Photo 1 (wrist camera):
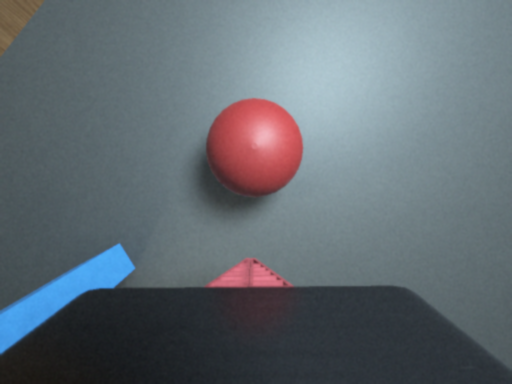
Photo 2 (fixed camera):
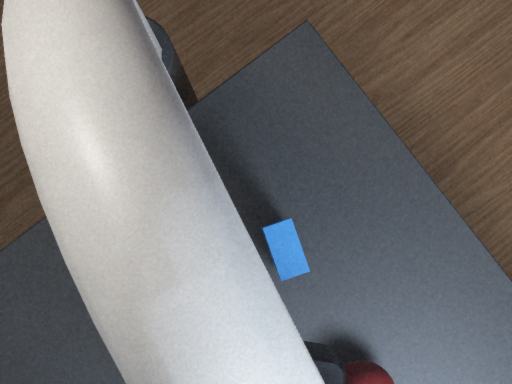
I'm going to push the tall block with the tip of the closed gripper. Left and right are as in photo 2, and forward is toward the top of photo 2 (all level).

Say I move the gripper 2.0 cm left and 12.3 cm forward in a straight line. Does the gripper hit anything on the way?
Yes
